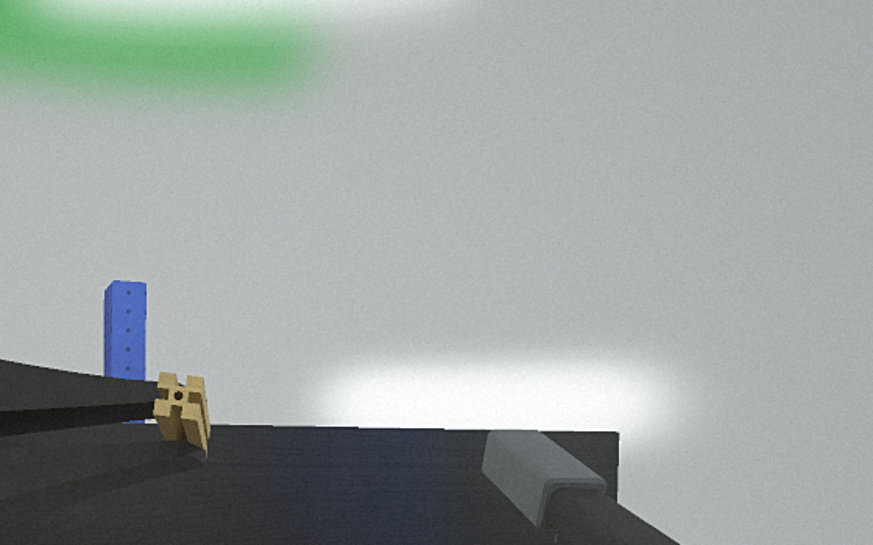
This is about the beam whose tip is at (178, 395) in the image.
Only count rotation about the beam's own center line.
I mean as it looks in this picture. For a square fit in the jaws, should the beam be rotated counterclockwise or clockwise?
counterclockwise
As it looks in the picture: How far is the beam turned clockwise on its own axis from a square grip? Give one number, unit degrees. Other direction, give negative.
7
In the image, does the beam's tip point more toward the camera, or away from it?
toward
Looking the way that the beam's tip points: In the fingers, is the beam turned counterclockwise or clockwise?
counterclockwise
